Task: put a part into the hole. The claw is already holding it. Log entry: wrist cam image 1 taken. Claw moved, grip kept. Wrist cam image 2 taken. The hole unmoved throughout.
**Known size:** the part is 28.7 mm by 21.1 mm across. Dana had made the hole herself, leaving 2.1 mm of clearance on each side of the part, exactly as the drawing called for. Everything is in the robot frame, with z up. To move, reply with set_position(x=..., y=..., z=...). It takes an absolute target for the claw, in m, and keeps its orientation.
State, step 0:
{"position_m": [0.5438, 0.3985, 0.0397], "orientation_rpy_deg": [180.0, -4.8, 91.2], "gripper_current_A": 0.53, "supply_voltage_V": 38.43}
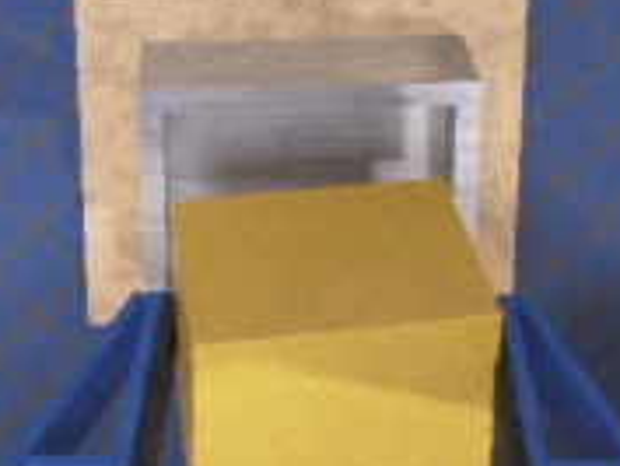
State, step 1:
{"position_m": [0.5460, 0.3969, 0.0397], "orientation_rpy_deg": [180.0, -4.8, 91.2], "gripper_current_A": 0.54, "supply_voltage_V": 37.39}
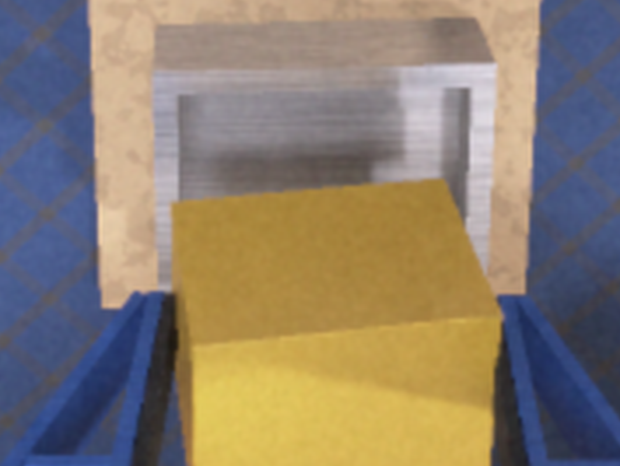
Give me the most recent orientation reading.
[180.0, -4.8, 91.2]
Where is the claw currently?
[0.5460, 0.3969, 0.0397]
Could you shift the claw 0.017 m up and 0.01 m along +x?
set_position(x=0.5560, y=0.3969, z=0.0567)
